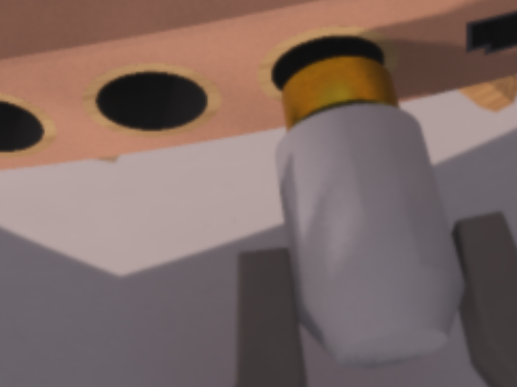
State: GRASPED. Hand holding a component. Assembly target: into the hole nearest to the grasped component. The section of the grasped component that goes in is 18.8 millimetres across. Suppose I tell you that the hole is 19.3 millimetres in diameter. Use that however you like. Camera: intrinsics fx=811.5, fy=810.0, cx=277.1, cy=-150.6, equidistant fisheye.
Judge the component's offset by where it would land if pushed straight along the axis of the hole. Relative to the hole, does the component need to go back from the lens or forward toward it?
Forward toward the lens, 2.6 mm.
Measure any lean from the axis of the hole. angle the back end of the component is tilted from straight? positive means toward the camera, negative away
+4°
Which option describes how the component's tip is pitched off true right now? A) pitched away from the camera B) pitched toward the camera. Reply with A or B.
A
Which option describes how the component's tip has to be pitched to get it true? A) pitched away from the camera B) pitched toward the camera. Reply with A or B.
B
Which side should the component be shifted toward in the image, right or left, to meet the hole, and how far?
Left, 0.8 mm
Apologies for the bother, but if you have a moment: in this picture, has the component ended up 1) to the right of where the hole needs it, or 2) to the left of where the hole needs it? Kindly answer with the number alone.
1
